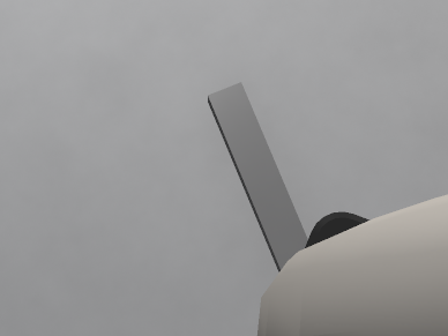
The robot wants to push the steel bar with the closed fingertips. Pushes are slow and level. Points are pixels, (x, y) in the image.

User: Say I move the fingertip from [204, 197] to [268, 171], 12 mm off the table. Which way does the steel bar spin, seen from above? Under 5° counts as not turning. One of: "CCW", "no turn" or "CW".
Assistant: CW
